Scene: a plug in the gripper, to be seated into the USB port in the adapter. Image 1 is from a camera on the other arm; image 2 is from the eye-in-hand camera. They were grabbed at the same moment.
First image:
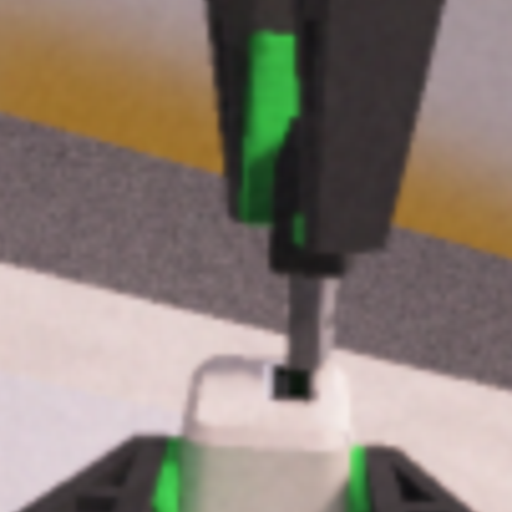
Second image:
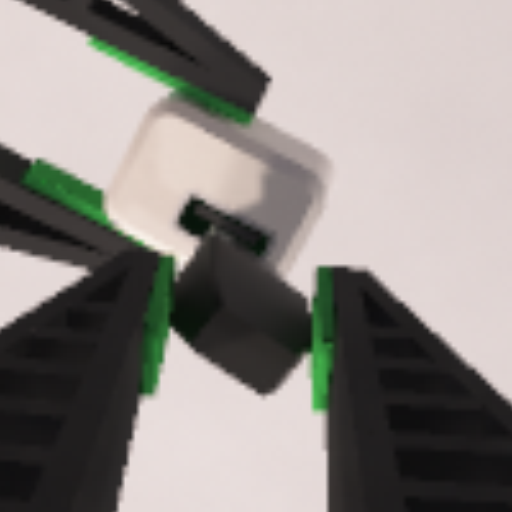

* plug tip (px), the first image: (308, 363)
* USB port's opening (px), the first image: (290, 382)
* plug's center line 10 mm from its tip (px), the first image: (312, 286)
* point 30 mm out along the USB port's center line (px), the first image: (303, 151)
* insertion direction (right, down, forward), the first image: [-0.04, 0.96, 0.27]
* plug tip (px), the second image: (238, 260)
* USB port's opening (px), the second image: (222, 231)
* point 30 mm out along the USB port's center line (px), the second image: (181, 290)
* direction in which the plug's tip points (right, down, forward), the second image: [0.00, -0.21, 0.98]
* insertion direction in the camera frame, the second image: [0.17, -0.12, 0.98]
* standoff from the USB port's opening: 0.0013 m
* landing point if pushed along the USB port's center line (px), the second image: (240, 258)
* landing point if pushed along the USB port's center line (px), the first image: (308, 372)

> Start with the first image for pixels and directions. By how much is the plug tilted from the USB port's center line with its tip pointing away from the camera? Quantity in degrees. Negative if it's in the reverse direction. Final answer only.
-11

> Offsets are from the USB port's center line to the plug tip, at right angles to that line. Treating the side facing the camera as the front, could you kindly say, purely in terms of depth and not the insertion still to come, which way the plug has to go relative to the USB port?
Toward the front

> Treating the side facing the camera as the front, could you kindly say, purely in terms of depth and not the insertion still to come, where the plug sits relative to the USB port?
Behind it

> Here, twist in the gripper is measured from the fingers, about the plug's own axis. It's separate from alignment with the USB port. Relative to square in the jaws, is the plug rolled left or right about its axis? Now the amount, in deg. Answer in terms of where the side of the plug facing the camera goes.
32° left

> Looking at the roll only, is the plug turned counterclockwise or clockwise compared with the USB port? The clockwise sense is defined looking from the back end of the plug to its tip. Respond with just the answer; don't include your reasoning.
clockwise

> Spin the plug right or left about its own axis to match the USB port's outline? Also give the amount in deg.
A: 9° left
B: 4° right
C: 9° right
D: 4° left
C

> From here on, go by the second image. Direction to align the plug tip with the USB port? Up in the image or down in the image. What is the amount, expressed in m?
0.0037 m up

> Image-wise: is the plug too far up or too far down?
Too far down
